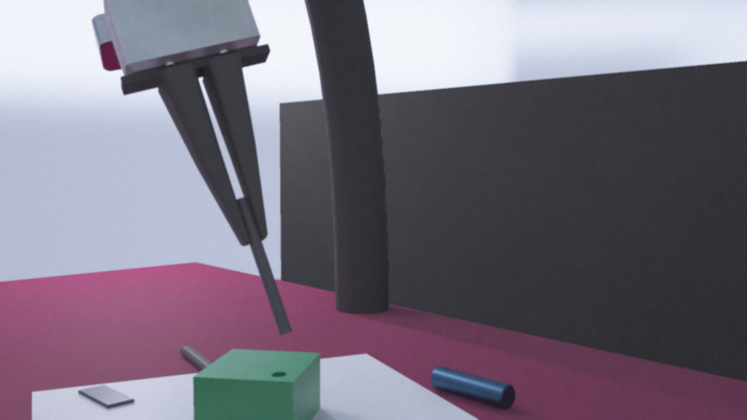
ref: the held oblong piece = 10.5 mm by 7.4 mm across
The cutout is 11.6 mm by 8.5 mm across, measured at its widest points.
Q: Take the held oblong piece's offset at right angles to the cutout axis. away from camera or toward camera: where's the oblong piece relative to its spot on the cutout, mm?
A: toward camera, 3.4 mm
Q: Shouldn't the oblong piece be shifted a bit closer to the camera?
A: No
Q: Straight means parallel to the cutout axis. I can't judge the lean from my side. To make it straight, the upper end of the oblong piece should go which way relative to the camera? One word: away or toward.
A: toward
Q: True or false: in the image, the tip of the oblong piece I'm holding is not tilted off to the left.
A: True
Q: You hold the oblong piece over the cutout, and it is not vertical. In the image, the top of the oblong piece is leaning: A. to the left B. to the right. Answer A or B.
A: A
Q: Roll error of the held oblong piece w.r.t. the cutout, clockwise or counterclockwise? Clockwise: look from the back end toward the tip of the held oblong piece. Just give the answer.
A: counterclockwise
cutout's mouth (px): (279, 374)
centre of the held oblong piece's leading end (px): (286, 333)
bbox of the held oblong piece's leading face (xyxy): [279, 331, 292, 335]
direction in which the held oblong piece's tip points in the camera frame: [0.33, 0.94, -0.09]
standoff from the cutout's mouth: 26.3 mm
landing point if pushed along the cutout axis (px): (286, 375)
